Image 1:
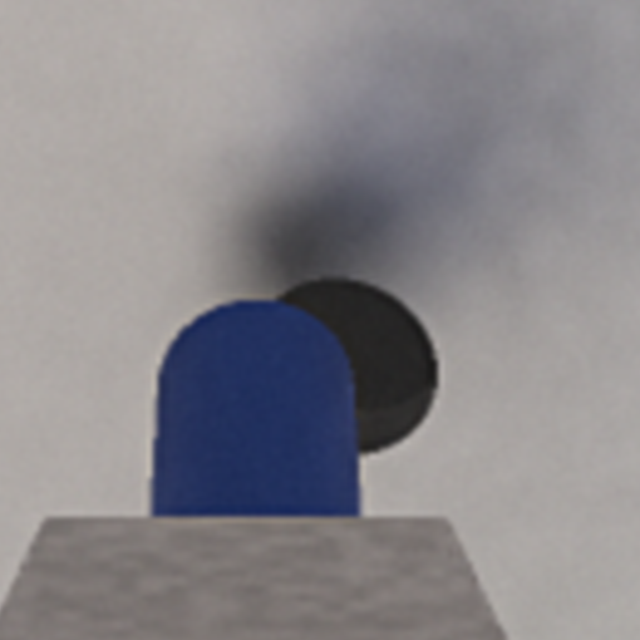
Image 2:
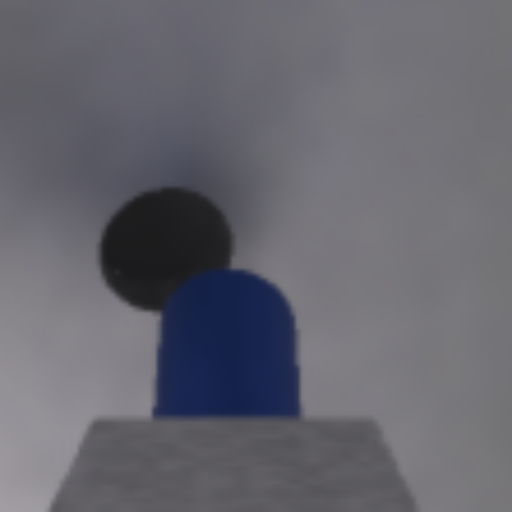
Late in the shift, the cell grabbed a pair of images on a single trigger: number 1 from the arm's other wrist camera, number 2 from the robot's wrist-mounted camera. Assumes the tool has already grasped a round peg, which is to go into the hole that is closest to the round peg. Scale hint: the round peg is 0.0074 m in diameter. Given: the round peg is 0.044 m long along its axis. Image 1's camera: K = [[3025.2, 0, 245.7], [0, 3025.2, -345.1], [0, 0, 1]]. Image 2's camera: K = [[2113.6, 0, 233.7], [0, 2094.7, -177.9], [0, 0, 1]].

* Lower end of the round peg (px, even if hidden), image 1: x=255, y=376
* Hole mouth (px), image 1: x=342, y=367
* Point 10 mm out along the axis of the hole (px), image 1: x=297, y=490
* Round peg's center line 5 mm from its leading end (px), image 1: x=255, y=440
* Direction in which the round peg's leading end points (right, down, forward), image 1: [0.00, -0.24, 0.97]
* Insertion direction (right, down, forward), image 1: [0.19, -0.23, 0.95]
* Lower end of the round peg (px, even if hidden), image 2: x=227, y=321
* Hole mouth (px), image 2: x=166, y=250
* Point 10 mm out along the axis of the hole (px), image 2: x=197, y=331
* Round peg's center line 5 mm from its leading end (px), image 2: x=227, y=365
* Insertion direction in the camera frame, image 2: [-0.19, -0.23, 0.95]
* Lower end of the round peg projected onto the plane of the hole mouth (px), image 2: x=210, y=279
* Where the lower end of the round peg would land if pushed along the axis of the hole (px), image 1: x=280, y=315
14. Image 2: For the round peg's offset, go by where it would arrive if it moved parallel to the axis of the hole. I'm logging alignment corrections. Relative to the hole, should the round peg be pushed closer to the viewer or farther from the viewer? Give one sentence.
It should be pushed closer to the viewer.
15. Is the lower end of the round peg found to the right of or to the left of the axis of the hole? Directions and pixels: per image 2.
Right
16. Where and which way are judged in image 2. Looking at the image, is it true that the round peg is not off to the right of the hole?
No
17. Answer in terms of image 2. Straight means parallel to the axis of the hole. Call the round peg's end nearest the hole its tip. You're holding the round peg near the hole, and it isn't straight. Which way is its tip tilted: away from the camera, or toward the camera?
away
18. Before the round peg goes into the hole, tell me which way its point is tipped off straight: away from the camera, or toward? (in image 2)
Away
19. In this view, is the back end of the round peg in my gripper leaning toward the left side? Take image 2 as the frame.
Yes
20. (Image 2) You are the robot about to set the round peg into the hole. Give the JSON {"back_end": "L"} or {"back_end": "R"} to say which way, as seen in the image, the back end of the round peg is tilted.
{"back_end": "L"}
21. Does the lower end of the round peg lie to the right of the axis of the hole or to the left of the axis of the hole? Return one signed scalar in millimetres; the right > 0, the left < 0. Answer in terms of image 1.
-3
